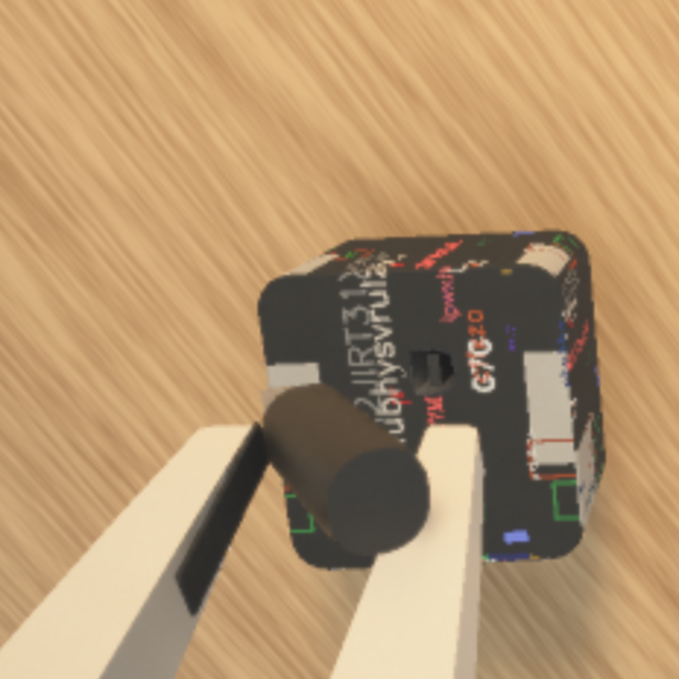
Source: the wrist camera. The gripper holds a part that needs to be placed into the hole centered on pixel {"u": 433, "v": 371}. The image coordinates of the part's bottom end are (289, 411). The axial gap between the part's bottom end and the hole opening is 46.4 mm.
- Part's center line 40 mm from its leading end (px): (361, 483)
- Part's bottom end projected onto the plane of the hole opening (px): (383, 332)
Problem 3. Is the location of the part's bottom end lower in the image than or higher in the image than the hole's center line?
Higher
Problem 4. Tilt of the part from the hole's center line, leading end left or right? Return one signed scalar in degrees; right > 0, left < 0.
-33
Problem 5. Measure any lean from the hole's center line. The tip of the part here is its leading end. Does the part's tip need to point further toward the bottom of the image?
No
